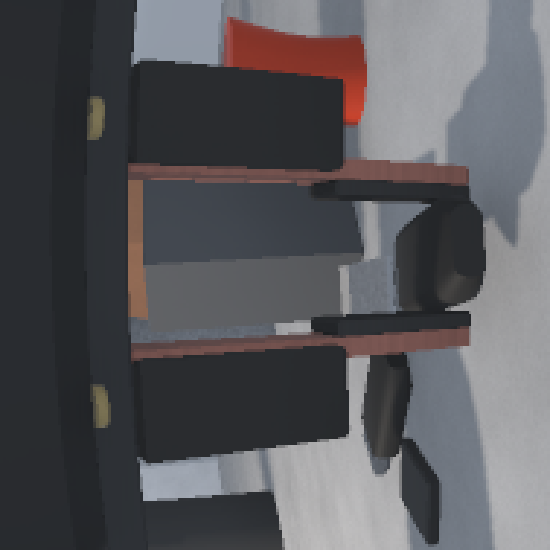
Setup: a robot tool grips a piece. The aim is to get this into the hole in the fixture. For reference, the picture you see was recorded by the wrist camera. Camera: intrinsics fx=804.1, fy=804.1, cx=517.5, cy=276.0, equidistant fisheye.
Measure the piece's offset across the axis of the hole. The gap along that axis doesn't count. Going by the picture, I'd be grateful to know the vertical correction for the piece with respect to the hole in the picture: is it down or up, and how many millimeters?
Down, 3.8 mm
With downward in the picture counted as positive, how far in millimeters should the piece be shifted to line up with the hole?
+3.8 mm
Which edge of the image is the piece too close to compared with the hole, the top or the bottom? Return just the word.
top
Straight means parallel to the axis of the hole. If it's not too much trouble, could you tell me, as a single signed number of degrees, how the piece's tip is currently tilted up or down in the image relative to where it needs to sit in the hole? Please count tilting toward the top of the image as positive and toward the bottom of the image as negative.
-6°
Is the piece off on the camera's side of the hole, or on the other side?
the camera's side
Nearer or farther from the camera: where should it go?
farther
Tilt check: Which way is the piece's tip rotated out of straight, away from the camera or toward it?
The tip is rotated 2° away from the camera.
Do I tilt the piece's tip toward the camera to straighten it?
Yes.
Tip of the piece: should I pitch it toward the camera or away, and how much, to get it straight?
Toward, 2°
